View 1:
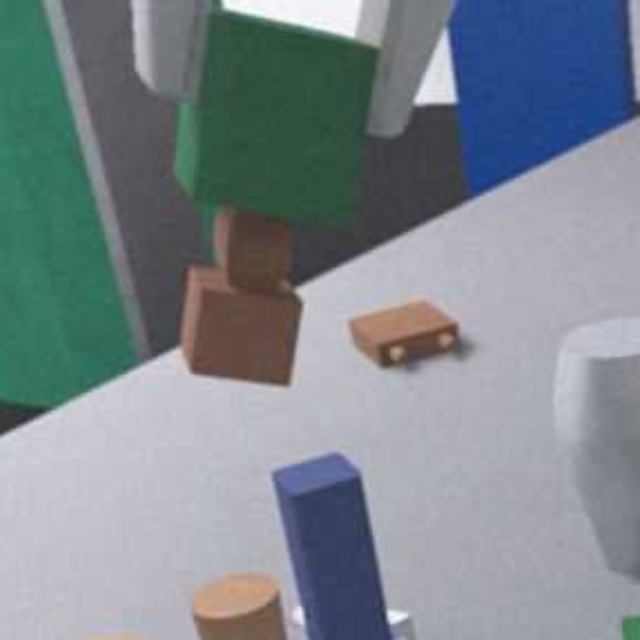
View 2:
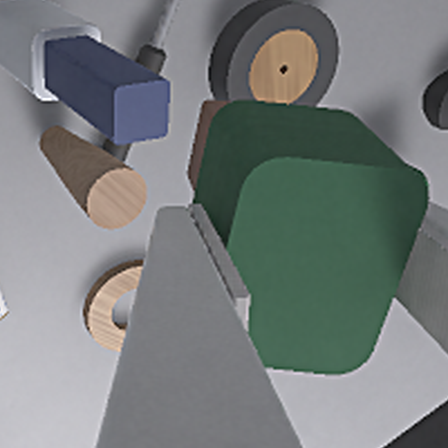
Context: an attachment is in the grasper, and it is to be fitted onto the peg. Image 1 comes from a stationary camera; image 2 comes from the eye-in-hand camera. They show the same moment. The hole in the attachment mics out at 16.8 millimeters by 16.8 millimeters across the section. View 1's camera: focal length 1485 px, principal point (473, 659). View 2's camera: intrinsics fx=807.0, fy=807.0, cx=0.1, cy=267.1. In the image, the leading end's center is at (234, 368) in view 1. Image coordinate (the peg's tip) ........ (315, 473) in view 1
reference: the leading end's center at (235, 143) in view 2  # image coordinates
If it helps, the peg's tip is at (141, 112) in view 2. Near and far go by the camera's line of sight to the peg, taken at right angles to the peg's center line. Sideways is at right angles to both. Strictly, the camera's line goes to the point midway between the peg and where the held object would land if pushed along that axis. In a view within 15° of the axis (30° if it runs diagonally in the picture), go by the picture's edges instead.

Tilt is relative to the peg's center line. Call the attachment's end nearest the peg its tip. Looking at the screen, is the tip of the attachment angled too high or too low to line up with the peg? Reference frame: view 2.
Too high
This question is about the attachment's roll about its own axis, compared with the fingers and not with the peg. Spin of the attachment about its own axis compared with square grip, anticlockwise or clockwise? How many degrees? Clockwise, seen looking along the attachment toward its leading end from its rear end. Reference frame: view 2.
clockwise, 8°
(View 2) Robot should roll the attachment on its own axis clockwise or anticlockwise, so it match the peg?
anticlockwise
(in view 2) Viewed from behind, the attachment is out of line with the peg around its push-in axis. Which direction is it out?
Clockwise
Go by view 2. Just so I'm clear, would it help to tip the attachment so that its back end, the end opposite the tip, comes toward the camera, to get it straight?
No
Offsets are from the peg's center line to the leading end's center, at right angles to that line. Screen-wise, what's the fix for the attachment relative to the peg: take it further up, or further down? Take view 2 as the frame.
Take it further down on the screen.
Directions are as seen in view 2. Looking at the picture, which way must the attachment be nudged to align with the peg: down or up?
Down
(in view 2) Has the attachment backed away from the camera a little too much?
Yes
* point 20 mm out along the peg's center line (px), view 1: (297, 386)
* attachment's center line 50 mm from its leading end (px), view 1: (271, 117)
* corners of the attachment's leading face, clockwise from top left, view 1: (179, 348), (275, 361), (291, 388), (190, 375)
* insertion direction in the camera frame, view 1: [0.13, 0.85, 0.51]
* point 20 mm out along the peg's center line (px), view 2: (177, 136)
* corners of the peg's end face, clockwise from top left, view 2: (114, 87), (171, 78), (167, 136), (113, 146)
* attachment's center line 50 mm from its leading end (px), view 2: (286, 231)
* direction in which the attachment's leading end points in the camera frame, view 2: [0.06, -0.47, 0.88]
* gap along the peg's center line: 27.1 mm
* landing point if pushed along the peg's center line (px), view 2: (182, 110)
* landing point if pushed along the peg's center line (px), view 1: (261, 486)
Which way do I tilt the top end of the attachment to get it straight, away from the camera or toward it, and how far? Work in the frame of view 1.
Toward the camera, 4 degrees
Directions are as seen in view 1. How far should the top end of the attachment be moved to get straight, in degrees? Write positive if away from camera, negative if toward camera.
-4°
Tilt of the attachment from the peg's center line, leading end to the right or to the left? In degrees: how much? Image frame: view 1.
left, 21°
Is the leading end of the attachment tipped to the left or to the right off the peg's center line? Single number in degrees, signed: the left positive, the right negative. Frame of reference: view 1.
21
